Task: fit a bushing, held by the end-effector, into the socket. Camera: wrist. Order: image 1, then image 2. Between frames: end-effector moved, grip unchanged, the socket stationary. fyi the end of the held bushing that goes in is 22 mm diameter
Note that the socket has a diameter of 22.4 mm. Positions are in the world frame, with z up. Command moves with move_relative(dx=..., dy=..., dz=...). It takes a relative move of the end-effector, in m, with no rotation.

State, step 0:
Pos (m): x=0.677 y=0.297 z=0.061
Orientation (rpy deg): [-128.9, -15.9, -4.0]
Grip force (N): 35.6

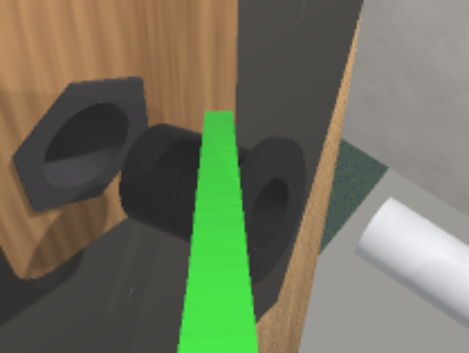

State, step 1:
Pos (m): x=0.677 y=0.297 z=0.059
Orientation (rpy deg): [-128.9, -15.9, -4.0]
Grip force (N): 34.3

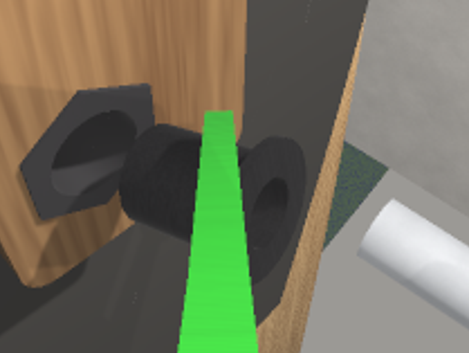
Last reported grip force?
34.3 N

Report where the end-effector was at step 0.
x=0.677 y=0.297 z=0.061

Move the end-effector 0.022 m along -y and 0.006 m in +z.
move_relative(dx=0.000, dy=-0.022, dz=0.006)
